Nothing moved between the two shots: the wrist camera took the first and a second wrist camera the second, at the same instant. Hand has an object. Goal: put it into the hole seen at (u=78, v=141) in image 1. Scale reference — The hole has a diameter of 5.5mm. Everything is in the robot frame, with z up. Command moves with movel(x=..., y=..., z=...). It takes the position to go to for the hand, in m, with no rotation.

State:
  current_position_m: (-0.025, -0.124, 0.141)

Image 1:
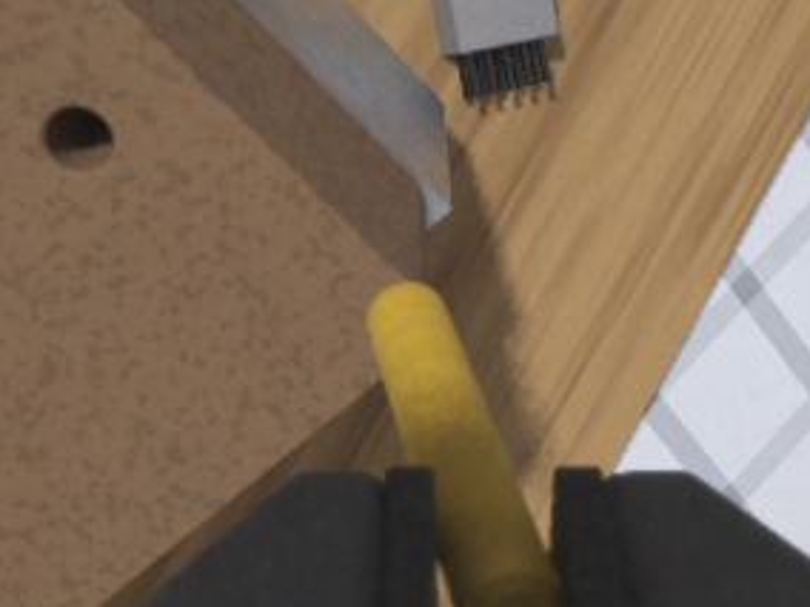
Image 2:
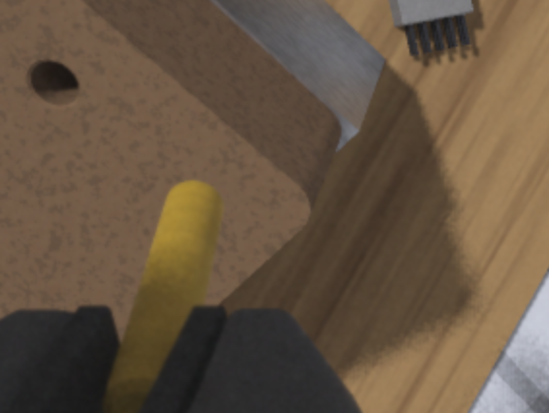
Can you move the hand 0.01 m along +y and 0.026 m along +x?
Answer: movel(x=0.001, y=-0.114, z=0.141)
